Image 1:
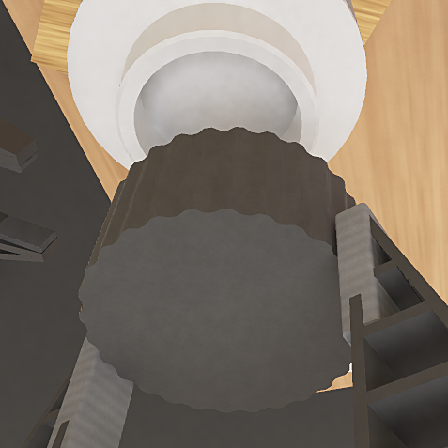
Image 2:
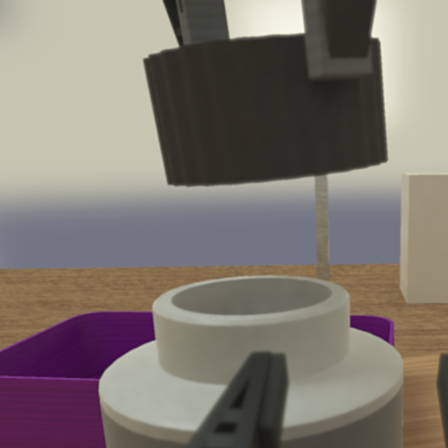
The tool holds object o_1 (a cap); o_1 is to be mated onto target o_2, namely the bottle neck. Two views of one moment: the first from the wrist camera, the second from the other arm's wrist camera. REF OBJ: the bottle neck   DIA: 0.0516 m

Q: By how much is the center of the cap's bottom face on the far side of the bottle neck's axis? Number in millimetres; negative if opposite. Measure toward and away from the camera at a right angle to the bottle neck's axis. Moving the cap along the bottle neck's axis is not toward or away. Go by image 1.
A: +7.7
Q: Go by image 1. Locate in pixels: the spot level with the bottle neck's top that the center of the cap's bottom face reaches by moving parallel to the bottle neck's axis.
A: (237, 153)
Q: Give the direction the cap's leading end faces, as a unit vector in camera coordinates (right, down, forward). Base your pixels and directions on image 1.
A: [0.00, -0.65, 0.76]
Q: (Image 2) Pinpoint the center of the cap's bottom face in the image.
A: (279, 170)
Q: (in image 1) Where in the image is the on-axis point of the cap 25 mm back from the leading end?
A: (227, 315)
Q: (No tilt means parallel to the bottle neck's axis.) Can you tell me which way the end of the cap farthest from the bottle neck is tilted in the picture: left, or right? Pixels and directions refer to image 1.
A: Left
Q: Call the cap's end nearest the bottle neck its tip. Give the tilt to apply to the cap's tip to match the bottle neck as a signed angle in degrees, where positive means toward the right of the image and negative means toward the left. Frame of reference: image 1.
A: -4°
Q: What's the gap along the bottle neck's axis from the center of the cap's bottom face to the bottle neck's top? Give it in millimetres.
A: 31.8 mm
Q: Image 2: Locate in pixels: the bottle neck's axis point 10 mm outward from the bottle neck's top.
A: (251, 257)
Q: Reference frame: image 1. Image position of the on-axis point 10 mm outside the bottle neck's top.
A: (218, 151)
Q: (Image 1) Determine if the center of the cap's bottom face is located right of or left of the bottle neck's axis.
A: Right
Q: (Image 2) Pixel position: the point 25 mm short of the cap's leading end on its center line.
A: (265, 65)
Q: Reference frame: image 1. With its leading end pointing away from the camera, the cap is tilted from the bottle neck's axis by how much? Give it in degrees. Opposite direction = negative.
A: +4
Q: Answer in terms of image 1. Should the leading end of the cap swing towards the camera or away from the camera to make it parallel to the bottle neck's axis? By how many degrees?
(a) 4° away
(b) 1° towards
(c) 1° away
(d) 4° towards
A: d
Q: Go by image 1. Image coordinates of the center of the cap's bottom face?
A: (237, 236)
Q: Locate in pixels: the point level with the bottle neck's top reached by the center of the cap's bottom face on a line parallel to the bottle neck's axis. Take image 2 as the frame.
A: (284, 289)
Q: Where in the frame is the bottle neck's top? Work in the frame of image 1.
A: (219, 128)
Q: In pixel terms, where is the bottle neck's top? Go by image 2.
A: (253, 294)
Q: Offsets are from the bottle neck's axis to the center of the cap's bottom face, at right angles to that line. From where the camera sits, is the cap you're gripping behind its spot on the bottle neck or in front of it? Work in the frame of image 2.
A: Behind
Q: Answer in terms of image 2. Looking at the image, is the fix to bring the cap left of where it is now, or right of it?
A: The fix is to bring it left.
